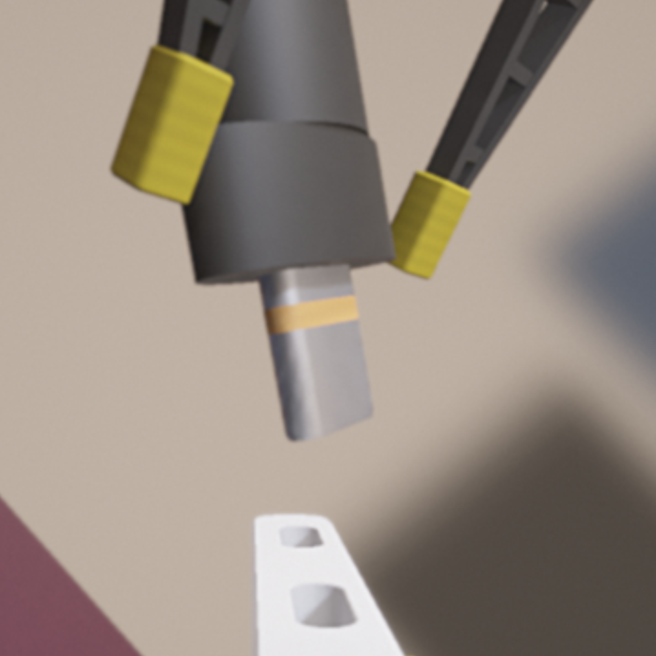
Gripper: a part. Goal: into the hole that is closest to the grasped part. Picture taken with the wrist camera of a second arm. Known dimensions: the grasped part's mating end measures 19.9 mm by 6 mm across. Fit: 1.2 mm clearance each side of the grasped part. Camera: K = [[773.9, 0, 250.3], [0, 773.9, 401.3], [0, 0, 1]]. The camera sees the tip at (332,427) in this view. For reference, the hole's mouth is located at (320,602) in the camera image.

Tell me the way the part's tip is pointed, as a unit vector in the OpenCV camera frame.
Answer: [0.18, 0.98, 0.08]
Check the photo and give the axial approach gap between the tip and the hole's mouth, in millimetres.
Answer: 25 mm
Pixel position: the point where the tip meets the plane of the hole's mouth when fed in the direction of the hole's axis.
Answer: (331,593)
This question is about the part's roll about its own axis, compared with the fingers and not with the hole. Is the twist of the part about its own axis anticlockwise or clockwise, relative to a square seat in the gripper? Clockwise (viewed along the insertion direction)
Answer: Anticlockwise
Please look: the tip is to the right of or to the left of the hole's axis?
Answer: Right
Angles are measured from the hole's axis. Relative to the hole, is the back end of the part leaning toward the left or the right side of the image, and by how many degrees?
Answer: Toward the left side, 10 degrees
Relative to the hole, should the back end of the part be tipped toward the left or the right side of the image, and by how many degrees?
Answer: Toward the right side, 10 degrees
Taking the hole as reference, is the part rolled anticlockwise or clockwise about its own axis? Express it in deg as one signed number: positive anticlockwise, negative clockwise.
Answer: -37
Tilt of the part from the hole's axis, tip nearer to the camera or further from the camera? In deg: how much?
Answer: Further, 4°
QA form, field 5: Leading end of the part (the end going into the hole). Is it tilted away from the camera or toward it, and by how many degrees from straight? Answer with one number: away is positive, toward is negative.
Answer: 4°
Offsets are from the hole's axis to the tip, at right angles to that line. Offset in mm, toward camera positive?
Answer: -5 mm
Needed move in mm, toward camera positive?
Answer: 5 mm
